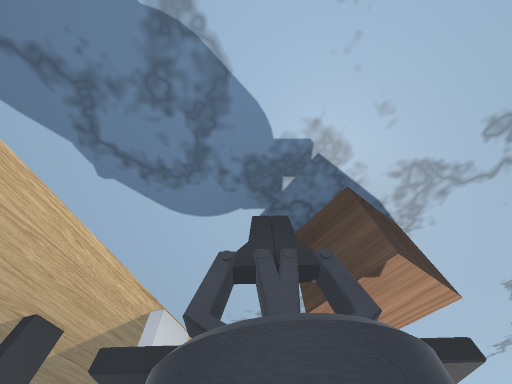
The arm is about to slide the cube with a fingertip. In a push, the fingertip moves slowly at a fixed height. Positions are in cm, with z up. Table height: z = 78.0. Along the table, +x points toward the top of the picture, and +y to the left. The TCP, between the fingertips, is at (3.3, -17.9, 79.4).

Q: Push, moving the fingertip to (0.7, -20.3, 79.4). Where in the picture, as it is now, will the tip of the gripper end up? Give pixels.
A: (308, 256)

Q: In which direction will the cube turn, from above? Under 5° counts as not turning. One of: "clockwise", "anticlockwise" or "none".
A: anticlockwise

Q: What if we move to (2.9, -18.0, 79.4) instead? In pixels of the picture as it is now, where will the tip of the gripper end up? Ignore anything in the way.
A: (271, 230)

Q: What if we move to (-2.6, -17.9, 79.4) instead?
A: (266, 291)
